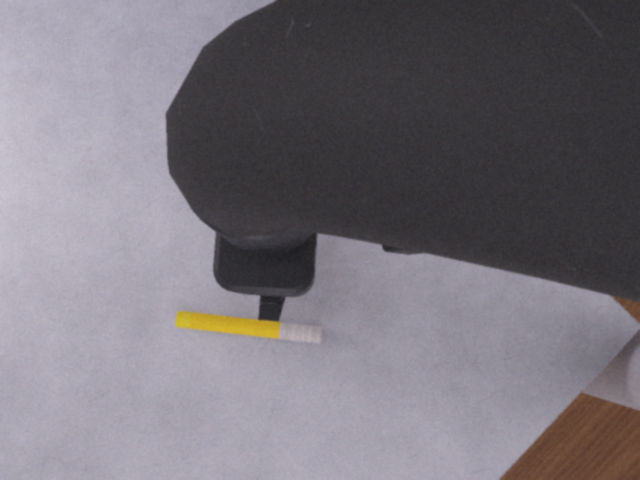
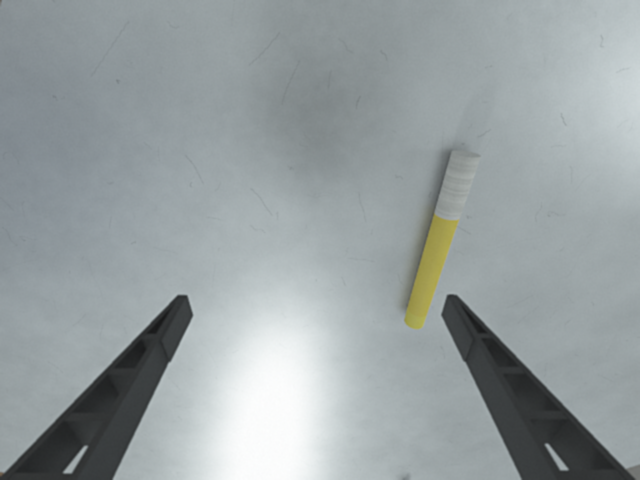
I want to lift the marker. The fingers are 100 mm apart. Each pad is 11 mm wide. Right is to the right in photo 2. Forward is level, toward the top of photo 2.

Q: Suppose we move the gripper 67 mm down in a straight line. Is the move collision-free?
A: Yes.
